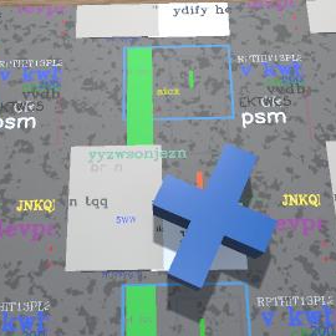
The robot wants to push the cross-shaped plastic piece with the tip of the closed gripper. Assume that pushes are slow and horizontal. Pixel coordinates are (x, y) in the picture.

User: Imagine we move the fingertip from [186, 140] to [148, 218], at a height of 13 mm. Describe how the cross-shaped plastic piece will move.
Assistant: It slides, and turns counterclockwise by about 40° (seen from above).
